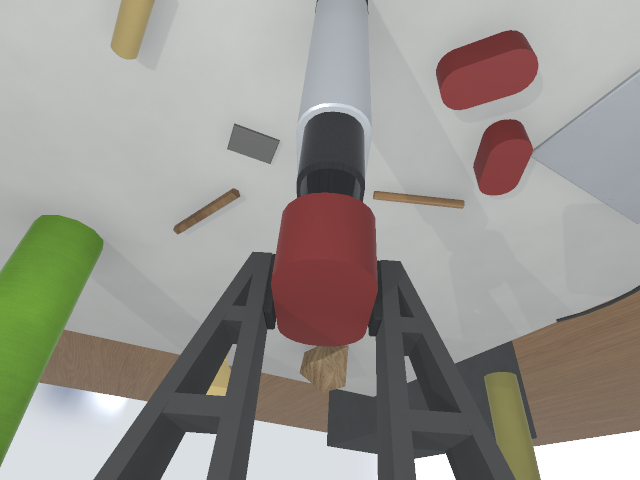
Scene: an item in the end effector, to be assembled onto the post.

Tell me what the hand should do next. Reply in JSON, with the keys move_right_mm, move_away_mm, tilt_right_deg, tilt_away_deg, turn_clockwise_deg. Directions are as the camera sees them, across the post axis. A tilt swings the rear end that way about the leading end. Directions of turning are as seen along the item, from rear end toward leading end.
{"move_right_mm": 0.0, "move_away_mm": 0.0, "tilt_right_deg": 0, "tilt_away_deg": 0, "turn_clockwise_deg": 0}
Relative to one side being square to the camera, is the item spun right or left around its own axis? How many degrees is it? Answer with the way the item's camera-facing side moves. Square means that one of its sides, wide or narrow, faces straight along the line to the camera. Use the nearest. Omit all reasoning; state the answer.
0.0 degrees
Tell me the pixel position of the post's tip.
(328, 213)
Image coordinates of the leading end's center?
(326, 248)
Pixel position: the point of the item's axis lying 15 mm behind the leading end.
(323, 304)
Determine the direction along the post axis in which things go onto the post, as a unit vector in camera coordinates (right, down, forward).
[0.06, -0.79, 0.61]
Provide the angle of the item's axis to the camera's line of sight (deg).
53.7 degrees
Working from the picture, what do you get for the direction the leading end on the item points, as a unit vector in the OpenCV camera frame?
[0.06, -0.79, 0.61]
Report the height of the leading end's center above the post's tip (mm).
11.6 mm
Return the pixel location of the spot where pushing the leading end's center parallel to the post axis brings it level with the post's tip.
(328, 213)
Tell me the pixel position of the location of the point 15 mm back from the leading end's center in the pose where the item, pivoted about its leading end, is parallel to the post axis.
(323, 304)
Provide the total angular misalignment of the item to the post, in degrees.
0.0 degrees
